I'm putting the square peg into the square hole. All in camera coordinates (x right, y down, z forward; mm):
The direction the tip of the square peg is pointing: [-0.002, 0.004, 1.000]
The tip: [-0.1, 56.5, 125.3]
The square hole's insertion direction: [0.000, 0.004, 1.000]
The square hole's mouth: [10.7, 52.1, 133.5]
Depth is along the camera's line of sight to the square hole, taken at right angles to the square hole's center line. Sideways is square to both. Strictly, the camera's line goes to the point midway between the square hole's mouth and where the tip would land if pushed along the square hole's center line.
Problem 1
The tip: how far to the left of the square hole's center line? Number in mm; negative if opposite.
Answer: 11
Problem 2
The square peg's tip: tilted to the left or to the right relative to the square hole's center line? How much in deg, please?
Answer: 0°
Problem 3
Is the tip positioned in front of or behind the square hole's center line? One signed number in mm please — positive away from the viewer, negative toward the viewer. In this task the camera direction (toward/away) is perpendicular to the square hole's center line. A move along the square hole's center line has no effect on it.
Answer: 3
